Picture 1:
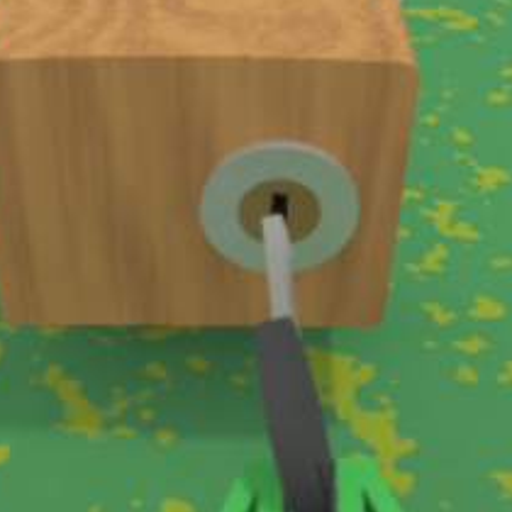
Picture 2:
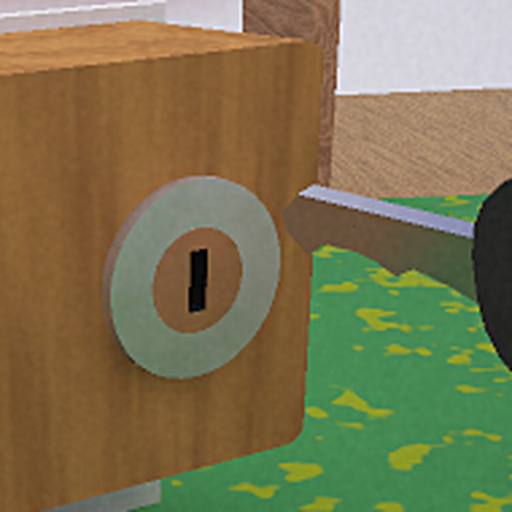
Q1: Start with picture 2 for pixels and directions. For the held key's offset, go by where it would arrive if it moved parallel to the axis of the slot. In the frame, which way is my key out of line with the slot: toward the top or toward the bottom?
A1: top
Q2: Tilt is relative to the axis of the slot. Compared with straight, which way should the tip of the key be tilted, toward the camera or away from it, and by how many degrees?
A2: Away from the camera, 3°
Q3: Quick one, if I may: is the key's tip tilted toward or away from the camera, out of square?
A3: Toward
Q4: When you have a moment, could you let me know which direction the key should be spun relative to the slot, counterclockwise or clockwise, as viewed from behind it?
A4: Clockwise
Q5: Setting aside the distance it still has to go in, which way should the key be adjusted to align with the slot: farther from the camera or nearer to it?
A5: Farther
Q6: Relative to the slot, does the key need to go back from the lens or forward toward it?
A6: Back from the lens, 6.3 mm.
